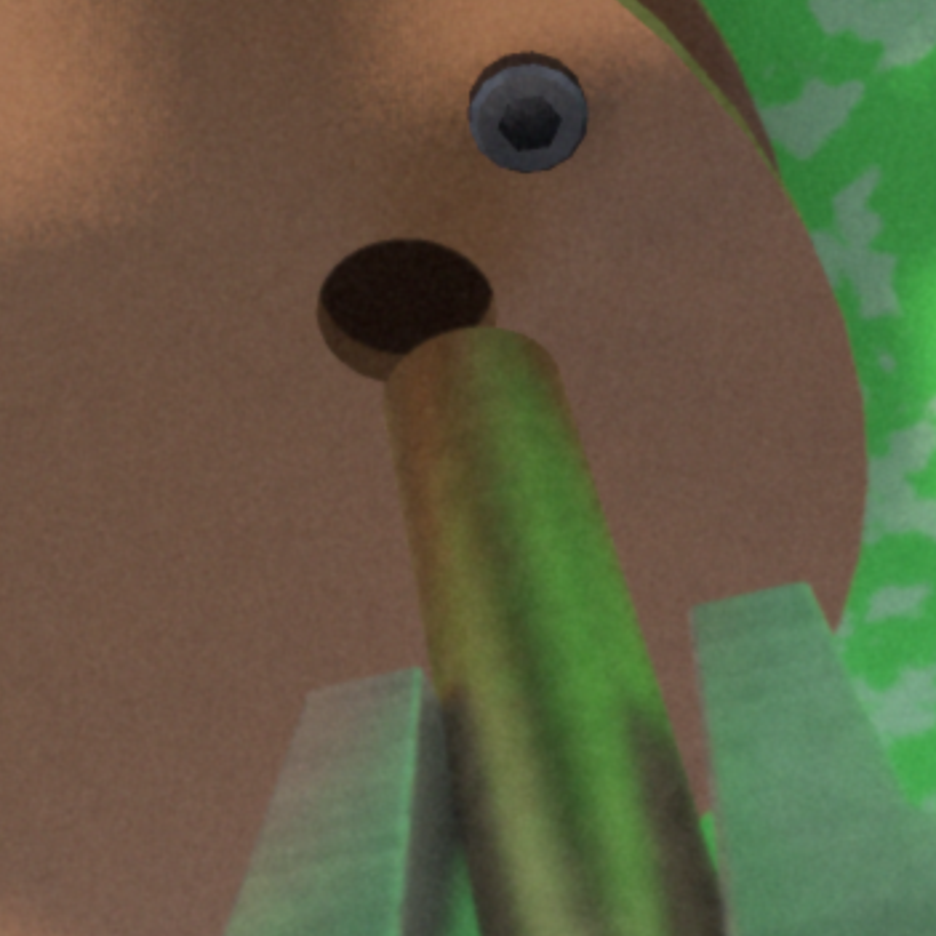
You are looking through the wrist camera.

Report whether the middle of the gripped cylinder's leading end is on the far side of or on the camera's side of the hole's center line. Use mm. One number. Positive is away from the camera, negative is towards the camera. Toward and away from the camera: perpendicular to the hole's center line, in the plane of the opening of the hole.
-0.8

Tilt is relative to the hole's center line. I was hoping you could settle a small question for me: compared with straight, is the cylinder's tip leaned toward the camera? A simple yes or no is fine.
Yes

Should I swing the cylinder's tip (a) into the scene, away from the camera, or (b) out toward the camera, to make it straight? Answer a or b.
a

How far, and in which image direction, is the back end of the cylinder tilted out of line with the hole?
6° to the right

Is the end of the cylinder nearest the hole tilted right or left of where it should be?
left

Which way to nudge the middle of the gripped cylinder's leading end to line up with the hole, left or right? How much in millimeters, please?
3.4 mm left

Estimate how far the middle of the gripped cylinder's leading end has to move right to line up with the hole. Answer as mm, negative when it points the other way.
-3.4
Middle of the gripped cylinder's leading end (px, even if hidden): x=472, y=391
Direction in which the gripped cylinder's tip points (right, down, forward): [-0.26, -0.71, 0.66]
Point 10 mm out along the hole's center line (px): x=411, y=418
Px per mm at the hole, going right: 16.8
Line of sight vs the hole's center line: 35°
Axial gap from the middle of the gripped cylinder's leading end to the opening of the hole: 8.8 mm
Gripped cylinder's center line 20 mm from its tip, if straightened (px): x=494, y=661
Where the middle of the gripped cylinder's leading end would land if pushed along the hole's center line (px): x=464, y=301
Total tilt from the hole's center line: 8°
